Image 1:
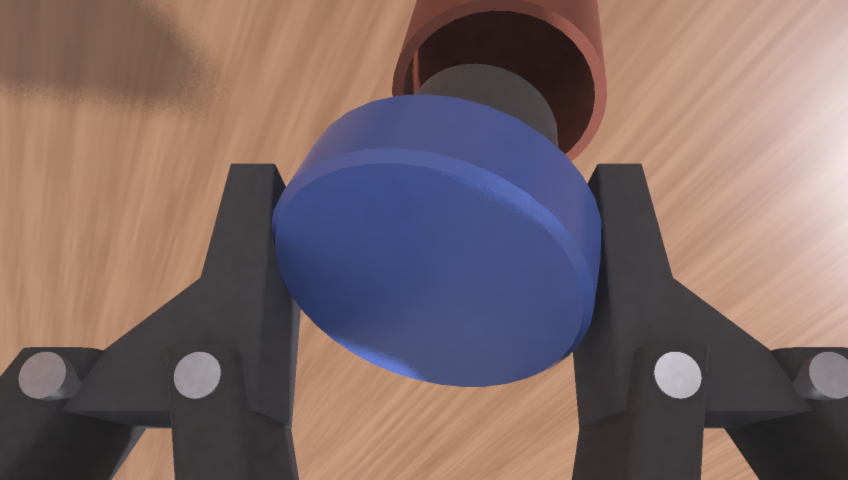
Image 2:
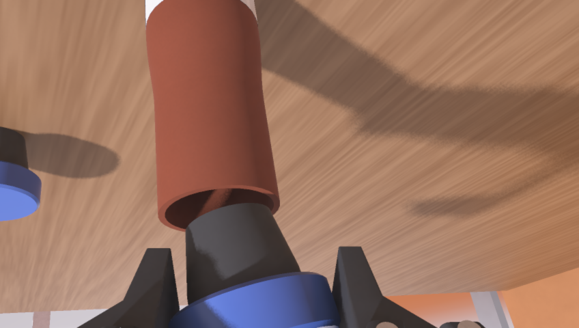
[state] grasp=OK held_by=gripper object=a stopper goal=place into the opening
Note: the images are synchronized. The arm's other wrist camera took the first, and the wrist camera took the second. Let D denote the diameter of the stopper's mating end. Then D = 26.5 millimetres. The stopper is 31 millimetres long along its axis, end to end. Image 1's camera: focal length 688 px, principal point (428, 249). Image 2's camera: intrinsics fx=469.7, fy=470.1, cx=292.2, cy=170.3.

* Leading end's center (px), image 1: (481, 131)
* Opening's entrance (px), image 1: (497, 101)
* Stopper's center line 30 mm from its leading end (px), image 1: (425, 283)
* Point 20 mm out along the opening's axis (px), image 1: (488, 190)
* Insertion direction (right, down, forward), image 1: [0.12, -0.70, 0.71]
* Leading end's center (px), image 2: (228, 223)
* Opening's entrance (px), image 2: (220, 211)
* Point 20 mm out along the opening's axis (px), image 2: (228, 290)
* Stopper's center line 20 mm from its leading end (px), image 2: (249, 302)
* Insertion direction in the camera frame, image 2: [-0.16, -0.88, 0.44]
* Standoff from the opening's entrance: 4.3 mm
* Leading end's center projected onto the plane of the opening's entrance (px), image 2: (227, 207)
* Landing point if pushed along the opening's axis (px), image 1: (483, 115)
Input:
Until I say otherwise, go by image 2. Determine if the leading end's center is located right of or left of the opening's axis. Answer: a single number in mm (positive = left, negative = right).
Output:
-1.8
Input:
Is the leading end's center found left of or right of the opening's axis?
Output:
Right
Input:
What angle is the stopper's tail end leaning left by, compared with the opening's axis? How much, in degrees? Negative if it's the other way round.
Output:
-8
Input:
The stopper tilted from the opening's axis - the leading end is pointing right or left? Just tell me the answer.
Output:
Left
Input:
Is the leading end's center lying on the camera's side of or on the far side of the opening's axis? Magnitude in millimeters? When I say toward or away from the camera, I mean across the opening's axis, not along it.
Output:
Camera's side, 2.4 mm
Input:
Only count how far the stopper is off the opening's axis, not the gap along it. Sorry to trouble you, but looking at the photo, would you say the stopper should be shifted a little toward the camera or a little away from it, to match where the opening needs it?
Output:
away
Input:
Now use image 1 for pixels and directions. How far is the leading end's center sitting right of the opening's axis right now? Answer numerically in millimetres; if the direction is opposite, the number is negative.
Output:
-1.7
